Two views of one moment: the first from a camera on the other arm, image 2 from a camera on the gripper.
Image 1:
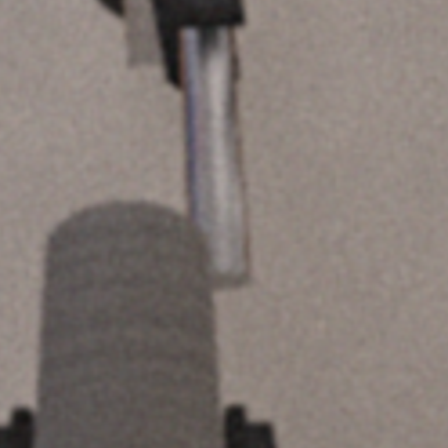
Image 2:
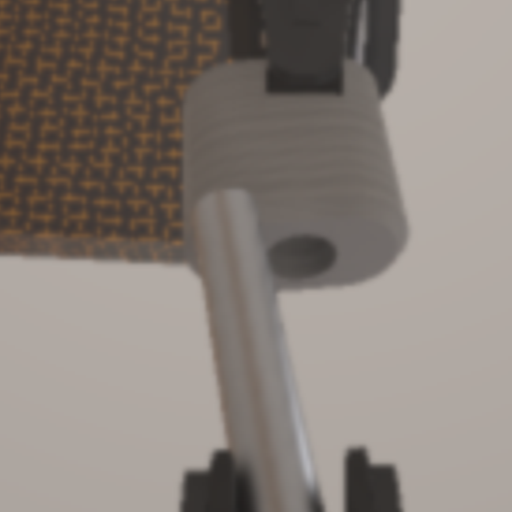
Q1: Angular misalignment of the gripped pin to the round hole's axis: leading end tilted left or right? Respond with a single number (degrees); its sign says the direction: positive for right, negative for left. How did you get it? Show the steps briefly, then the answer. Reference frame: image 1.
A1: Leading end at x=220, y=281
20 mm back along its center line: x=209, y=94
If it were straight, that would be at x=205, y=105
The difference has a component of 3.8 px right
At about 8.6 px/mm, that's 3.8 / 8.6 = 0.4 mm
Its rear end leans asin(0.4 / 20) = 1° that way, so its leading end points left
Answer: -1
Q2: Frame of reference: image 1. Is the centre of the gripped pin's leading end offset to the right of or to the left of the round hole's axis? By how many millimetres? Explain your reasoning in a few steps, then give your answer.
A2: Leading end at x=220, y=281, round hole at x=126, y=253
Gap along the axis ≈ 0.5 mm
Pushed straight in, it lands at x=220, y=286
Its miss has a component of 92.3 px right
Scale that way ≈ 10.23 px/mm
Offset = 92.3 / 10.23 = 9.0 mm
Answer: right, 9.0 mm
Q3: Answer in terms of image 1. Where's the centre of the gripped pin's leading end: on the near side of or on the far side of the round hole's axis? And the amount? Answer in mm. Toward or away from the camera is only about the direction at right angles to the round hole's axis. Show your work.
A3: Image 1: leading end at x=220, y=281, round hole at x=126, y=253
Image 2: leading end at x=224, y=211, round hole at x=300, y=257
Let g be the gap along the axis, d the offset away from image 1's camera, and s the offset to the right in image 1
s ≈ 9.0 mm
In image 1 it looks -2.6 mm out along the axis: 0.91 g - 0.41 d + 0.02 s = -2.6
In image 2 it looks -7.0 mm across the axis (right is positive): -0.99 d + 0.11 s = -7.0
Solving: g = 0.6 mm, d = 8.1 mm
Answer: far side, 8.1 mm
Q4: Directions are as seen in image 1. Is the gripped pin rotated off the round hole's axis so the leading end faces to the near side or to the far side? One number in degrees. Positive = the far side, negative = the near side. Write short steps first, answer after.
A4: Leading end at x=220, y=281
20 mm back along its center line: x=209, y=94
If it were straight, that would be at x=205, y=105
The difference has a component of 11.6 px to the near side
At about 4.84 px/mm, that's 11.6 / 4.84 = 2.4 mm
Its rear end leans asin(2.4 / 20) = 7° that way, so its leading end points to the far side
Answer: +7
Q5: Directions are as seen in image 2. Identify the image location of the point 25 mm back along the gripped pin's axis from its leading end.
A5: x=275, y=482
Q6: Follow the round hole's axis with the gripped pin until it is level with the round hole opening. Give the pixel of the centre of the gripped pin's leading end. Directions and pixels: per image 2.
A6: x=224, y=206
